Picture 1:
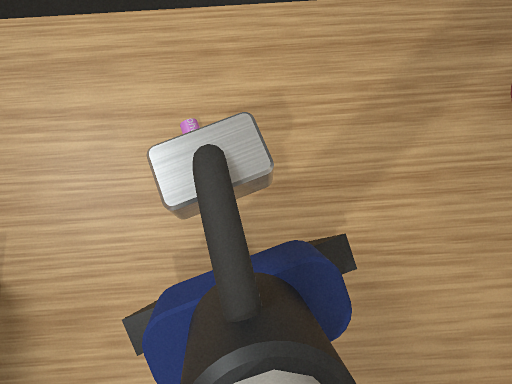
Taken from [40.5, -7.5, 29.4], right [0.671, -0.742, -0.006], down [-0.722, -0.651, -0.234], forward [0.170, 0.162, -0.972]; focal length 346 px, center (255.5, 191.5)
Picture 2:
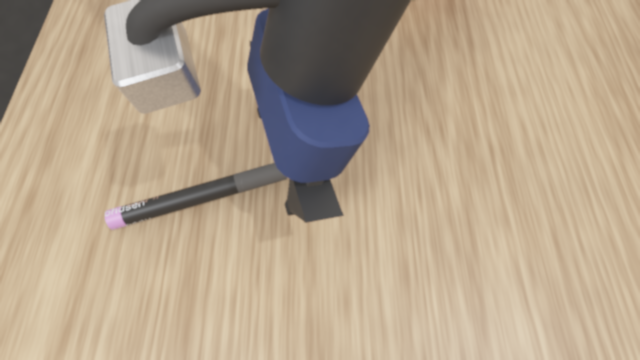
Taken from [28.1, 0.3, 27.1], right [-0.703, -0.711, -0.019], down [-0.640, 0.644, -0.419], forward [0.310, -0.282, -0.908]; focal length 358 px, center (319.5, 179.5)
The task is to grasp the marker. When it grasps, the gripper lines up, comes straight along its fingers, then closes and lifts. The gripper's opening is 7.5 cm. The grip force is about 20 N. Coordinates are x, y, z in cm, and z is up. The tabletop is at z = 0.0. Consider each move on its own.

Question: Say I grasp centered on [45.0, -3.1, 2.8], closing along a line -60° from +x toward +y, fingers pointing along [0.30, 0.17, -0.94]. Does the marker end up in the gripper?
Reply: No

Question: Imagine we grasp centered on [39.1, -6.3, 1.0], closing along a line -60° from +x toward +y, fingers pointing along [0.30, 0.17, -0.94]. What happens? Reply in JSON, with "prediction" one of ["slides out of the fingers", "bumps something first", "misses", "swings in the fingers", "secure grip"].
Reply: {"prediction": "slides out of the fingers"}

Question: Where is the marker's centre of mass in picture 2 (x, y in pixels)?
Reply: [200, 194]

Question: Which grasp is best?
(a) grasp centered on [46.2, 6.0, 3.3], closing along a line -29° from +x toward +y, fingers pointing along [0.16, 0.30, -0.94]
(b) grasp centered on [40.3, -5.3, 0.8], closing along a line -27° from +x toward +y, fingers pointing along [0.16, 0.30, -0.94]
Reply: (b)

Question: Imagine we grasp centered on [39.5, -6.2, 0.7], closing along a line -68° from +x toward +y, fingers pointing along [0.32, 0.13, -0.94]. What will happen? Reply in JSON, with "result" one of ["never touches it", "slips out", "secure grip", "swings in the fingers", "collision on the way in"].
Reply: {"result": "slips out"}

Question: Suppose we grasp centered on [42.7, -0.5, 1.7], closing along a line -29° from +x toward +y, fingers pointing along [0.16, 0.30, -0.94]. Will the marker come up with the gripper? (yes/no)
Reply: no

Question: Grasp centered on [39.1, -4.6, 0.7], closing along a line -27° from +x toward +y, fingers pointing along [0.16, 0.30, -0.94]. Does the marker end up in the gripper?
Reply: Yes

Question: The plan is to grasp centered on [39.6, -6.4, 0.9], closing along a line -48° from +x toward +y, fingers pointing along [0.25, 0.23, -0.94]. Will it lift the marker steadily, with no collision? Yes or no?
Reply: No

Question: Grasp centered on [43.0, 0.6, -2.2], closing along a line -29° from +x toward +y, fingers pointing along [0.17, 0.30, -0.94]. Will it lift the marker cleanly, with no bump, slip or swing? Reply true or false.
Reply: false
